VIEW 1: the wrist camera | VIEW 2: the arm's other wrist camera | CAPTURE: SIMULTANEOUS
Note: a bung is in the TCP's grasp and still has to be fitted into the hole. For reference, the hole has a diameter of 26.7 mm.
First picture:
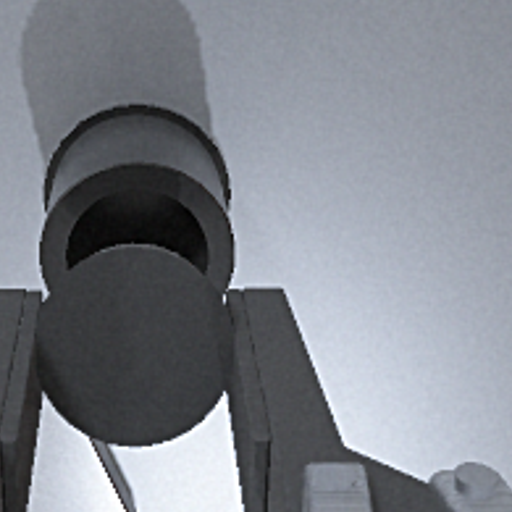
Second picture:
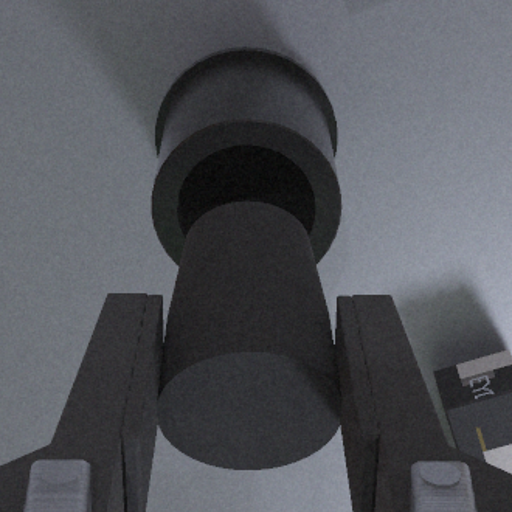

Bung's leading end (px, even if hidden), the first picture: x=136, y=313
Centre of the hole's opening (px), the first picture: x=137, y=257
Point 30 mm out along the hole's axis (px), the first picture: x=137, y=321
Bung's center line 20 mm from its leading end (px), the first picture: x=135, y=330
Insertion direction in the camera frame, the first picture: [-0.01, -0.36, 0.93]
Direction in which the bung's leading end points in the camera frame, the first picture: [0.00, -0.09, 1.00]
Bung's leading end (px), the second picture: x=247, y=249
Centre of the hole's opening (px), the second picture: x=246, y=210
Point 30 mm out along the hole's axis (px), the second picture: x=246, y=285
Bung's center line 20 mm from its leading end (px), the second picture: x=248, y=333
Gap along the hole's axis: 21.3 mm
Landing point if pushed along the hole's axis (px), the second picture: x=247, y=199
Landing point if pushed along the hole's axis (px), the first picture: x=136, y=268
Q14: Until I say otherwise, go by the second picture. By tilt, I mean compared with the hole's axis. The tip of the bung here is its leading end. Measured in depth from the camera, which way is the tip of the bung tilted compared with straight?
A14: Toward the camera
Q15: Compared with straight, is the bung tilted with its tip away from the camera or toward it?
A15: It's tilted with its tip toward the camera.
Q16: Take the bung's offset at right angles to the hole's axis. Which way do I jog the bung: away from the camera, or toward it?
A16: away
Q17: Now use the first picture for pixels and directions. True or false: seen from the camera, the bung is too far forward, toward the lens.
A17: False
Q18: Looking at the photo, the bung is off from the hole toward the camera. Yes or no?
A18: No
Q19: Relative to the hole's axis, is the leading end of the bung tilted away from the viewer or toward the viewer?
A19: Away
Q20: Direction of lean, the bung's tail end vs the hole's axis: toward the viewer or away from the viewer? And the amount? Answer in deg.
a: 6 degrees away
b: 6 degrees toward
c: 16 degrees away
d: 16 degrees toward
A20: d
